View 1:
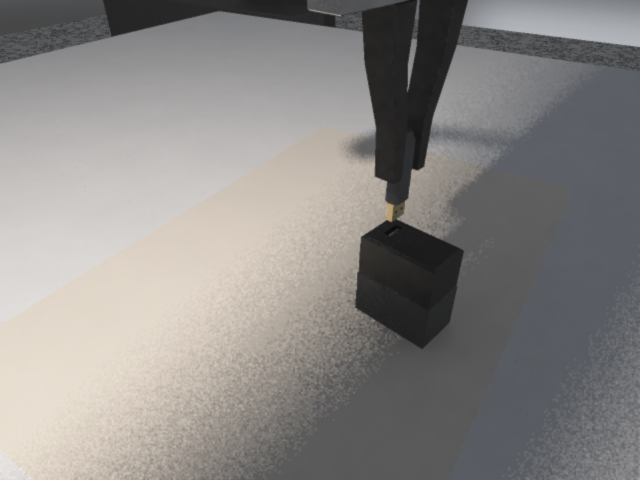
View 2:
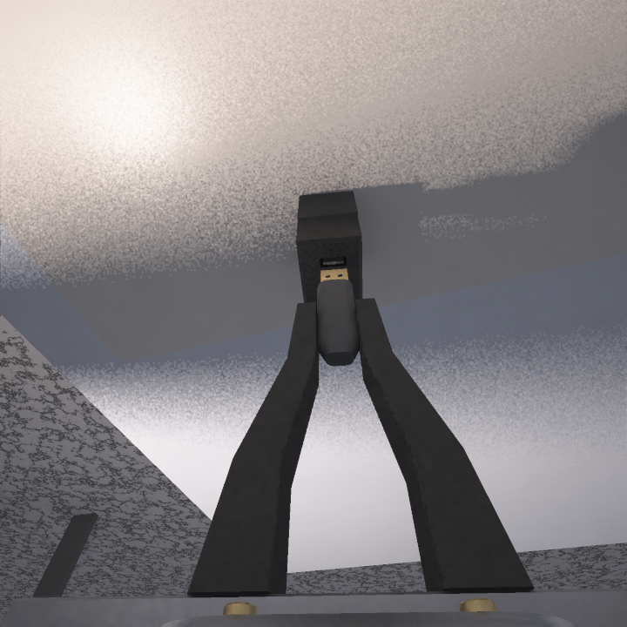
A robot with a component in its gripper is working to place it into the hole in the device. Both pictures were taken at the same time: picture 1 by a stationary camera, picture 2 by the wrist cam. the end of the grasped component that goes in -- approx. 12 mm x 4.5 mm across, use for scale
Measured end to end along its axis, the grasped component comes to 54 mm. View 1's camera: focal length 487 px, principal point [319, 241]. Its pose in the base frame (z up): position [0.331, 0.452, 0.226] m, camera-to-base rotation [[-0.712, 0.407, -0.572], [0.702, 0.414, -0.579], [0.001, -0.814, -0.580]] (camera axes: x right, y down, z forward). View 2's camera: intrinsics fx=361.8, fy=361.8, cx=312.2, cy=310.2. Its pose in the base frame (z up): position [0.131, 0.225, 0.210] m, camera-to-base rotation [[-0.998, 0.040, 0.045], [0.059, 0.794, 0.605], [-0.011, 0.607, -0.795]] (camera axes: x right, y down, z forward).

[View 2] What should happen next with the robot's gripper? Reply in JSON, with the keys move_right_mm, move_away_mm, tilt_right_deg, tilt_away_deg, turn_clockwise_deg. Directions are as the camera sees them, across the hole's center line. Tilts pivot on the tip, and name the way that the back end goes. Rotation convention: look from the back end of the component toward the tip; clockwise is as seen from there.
{"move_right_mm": 0.0, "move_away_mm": -0.3, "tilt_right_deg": 0, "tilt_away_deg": 0, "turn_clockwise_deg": 0}
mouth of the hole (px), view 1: [392, 230]
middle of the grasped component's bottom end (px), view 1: [394, 216]
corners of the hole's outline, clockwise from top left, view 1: [383, 233], [395, 224], [402, 228], [390, 236]
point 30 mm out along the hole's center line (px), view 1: [397, 186]
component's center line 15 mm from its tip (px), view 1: [397, 194]
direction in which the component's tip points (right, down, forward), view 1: [0.00, 0.81, 0.58]
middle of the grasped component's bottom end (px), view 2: [333, 273]
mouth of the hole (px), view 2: [333, 262]
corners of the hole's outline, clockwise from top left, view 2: [319, 258], [346, 256], [346, 265], [320, 267]
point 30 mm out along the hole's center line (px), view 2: [335, 299]
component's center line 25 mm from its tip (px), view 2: [336, 306]
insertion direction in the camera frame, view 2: [0.01, -0.61, 0.79]
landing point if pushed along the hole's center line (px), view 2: [333, 262]
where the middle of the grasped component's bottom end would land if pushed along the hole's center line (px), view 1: [393, 230]
